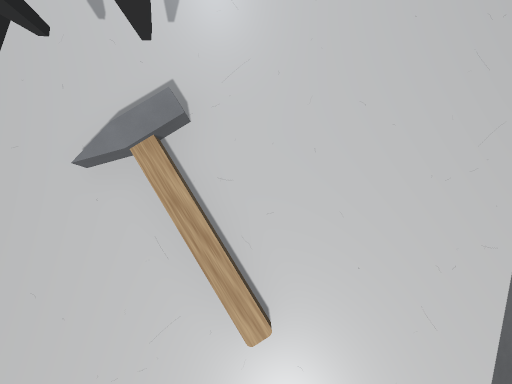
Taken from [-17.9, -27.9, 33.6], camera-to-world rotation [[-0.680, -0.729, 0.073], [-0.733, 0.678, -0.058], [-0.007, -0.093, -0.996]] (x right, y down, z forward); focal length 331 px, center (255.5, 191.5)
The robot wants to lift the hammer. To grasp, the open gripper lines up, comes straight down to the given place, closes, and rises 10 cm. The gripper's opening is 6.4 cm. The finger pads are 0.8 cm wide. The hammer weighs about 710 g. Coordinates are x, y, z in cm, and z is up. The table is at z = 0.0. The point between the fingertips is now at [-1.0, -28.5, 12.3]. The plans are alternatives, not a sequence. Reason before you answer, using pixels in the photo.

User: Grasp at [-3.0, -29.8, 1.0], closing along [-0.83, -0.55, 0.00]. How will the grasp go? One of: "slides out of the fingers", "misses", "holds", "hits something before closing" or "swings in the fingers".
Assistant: Open fingertips: [141, 95] and [202, 109]
Their height above the table: 1.0 cm
Way in: clear.
The fingers overlap it by 2.0 cm from their tips.
They meet a corner or a slope.
That's too steep for friction to hold.
Answer: slides out of the fingers

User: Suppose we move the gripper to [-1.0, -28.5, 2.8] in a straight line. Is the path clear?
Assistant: Path of the gripper's tip: [96, 34] to [143, 89]
Height above the table: 12.3 cm to 2.8 cm
Nothing is in the way.
Answer: Yes.
